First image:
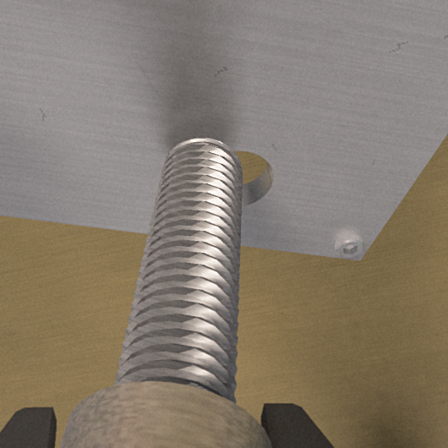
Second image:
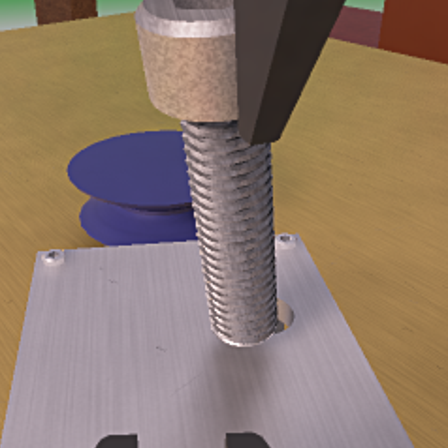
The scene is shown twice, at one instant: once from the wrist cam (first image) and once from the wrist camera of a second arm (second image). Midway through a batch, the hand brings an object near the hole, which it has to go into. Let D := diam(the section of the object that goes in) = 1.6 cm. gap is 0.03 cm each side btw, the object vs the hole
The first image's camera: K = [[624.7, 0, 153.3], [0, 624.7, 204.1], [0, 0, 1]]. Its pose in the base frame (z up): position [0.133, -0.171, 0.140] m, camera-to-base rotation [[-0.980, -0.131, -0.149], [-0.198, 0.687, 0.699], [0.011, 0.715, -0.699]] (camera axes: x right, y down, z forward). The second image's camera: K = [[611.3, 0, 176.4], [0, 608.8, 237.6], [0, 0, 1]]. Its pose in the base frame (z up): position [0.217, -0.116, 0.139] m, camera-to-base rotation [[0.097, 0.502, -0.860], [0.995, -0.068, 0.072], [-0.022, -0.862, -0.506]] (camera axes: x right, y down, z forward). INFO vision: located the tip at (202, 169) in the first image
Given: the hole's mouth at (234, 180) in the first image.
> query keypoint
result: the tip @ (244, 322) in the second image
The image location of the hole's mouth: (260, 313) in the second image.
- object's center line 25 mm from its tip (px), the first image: (192, 252)

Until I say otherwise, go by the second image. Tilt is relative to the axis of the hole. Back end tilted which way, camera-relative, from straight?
Toward the camera.

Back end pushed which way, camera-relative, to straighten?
Away from the camera.
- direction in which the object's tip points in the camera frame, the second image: [0.13, 0.75, 0.65]
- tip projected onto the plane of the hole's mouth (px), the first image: (201, 153)
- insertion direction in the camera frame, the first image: [-0.01, -0.72, 0.70]
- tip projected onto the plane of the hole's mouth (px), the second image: (243, 338)
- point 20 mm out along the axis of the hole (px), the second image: (264, 245)

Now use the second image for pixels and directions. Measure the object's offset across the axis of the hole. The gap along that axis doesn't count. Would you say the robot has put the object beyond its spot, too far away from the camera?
No
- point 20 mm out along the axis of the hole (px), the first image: (244, 253)

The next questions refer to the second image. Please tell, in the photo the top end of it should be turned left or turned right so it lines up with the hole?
right

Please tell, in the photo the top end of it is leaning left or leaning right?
left

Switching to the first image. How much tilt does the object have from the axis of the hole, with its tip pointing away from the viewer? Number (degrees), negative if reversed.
+10

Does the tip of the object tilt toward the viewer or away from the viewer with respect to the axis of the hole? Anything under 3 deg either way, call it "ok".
away
